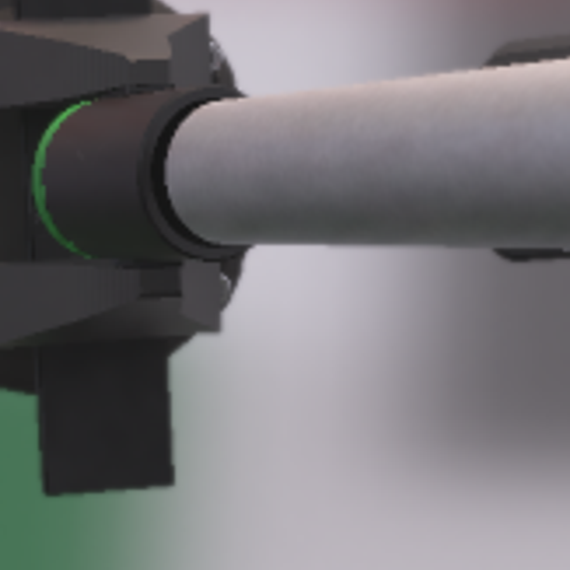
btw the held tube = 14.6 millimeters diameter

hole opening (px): (214, 173)
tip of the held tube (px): (227, 172)
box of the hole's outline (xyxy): [151, 98, 275, 247]
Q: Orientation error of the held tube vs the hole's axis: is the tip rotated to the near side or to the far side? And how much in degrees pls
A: 0°
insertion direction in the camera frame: [-0.48, -0.11, 0.87]
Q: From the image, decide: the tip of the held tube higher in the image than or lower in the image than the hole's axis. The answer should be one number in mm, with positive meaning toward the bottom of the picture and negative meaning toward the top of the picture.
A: 0
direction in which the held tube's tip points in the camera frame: [-0.48, -0.11, 0.87]
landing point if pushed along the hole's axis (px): (172, 176)
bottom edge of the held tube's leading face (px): (230, 243)
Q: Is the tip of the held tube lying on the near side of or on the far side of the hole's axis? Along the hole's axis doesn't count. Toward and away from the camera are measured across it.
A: near side
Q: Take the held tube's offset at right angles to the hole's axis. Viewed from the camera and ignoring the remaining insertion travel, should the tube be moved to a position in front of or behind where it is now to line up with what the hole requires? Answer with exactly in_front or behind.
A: behind
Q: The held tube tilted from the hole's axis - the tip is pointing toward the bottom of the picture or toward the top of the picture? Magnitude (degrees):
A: 0°
